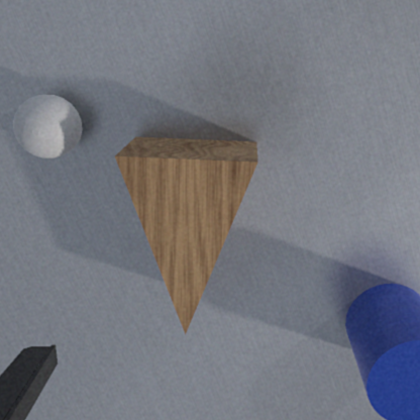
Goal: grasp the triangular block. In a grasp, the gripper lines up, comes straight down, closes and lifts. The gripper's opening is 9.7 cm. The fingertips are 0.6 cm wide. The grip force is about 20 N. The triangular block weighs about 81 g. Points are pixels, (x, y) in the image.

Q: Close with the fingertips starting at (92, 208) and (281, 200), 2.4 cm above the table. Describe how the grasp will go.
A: It's held firmly, and lifts cleanly.
